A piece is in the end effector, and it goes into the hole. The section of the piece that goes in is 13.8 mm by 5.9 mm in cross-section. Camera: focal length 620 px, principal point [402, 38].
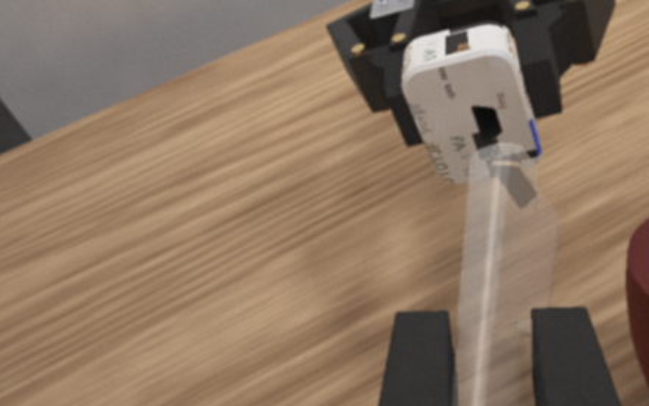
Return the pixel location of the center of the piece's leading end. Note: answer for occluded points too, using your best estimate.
[519, 161]
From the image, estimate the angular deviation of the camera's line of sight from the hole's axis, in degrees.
40 degrees
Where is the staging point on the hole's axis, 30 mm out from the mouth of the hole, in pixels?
[495, 200]
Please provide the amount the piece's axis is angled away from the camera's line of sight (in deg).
40 degrees
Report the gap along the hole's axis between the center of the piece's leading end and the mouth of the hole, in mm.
29.3 mm
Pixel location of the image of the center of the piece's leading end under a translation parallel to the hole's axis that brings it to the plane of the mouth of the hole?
[507, 87]
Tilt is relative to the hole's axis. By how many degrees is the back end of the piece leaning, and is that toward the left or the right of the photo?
10°, toward the left.
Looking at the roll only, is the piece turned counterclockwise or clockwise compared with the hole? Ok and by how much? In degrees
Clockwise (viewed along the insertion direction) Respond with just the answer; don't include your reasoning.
counterclockwise, 16 degrees
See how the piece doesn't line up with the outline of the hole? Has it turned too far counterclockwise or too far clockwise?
counterclockwise
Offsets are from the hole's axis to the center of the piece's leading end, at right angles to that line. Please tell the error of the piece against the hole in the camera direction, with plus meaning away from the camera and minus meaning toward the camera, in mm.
-11.6 mm
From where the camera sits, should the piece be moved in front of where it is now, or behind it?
behind
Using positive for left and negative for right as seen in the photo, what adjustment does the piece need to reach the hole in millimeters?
+6.7 mm
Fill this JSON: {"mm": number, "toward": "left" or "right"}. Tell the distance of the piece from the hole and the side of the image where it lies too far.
{"mm": 6.7, "toward": "right"}
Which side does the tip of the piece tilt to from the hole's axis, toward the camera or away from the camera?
away
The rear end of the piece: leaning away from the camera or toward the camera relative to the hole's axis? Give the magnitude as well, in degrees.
toward, 4 degrees
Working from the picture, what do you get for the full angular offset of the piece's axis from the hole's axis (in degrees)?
10 degrees
